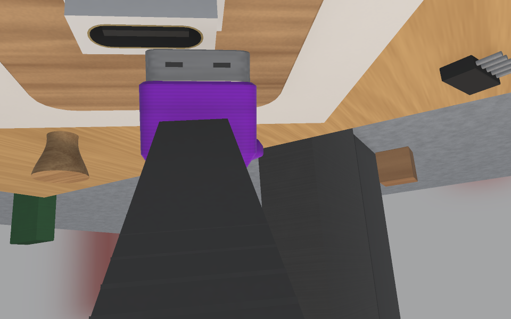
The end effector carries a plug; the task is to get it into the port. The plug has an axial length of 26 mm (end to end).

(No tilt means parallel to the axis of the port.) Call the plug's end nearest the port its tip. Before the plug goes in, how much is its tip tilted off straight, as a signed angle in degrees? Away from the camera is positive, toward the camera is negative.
-22°
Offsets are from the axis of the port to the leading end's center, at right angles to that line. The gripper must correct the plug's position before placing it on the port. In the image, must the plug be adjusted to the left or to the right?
To the left
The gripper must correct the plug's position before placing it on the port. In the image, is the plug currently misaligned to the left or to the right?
To the right
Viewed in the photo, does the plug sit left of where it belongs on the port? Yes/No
No
